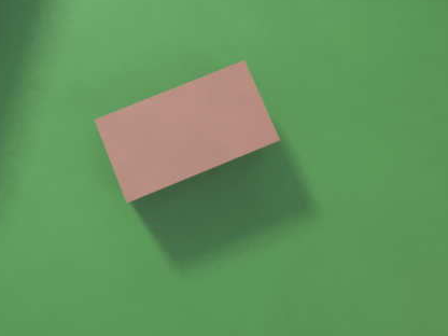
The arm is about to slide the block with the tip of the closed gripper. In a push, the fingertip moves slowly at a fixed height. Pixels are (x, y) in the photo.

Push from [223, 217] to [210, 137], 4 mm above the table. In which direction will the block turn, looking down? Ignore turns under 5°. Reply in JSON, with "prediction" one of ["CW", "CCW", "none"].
{"prediction": "CCW"}
